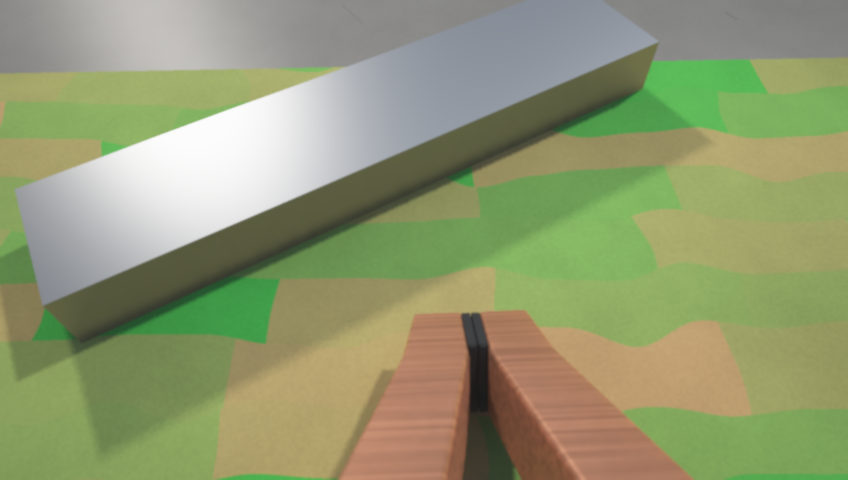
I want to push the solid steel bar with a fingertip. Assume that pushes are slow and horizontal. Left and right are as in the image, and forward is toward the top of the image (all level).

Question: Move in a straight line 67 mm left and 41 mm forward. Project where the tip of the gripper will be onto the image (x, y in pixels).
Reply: [190, 192]

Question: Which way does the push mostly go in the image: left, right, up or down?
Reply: left

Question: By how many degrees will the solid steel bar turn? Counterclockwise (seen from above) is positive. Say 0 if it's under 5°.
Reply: -19

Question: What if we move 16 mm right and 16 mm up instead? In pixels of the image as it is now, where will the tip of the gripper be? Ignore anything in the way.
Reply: [563, 303]
